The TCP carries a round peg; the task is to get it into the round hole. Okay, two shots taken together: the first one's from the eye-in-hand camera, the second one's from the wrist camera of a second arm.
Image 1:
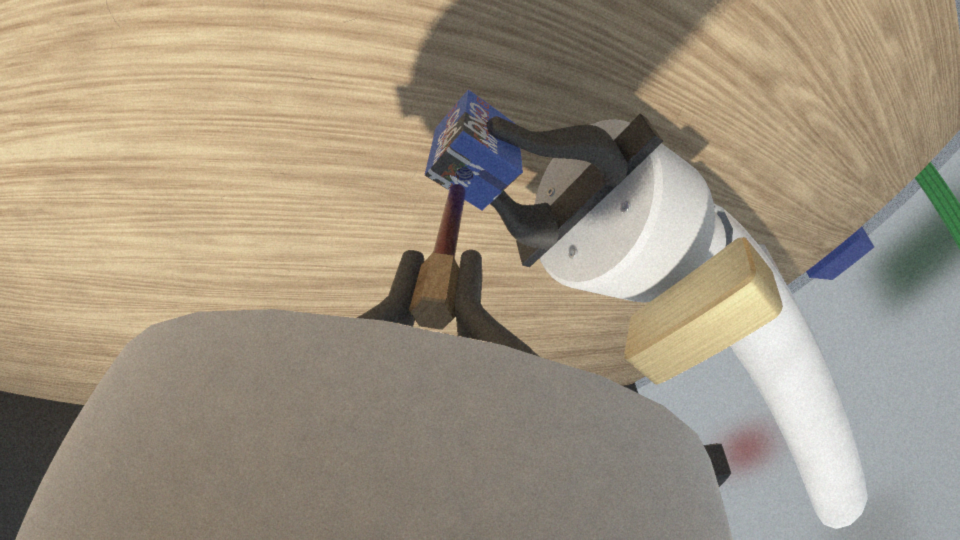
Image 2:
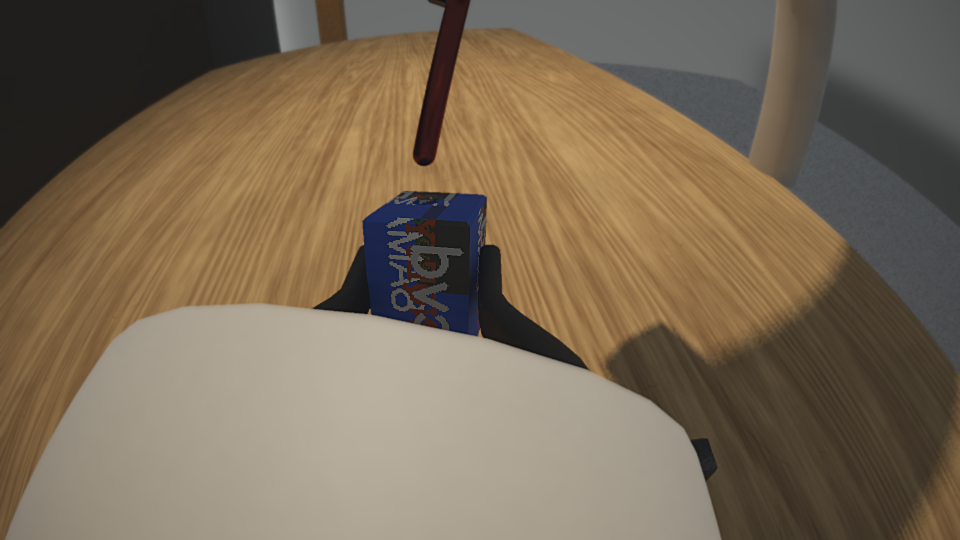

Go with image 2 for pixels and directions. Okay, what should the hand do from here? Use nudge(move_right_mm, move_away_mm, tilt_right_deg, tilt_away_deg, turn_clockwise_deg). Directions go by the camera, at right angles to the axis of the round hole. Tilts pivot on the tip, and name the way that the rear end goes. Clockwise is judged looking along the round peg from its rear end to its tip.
nudge(0.5, -1.6, -11, -6, 0)
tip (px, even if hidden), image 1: (457, 189)
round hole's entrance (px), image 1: (464, 175)
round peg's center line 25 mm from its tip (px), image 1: (450, 225)
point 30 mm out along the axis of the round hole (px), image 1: (458, 233)
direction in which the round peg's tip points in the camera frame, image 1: [0.04, -0.59, 0.81]
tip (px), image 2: (422, 166)
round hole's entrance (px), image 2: (424, 201)
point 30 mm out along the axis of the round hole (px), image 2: (424, 74)
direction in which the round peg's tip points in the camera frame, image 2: [-0.21, 0.94, 0.29]
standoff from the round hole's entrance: 8 mm
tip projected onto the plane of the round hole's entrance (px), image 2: (422, 199)
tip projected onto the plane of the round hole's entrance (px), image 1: (459, 175)
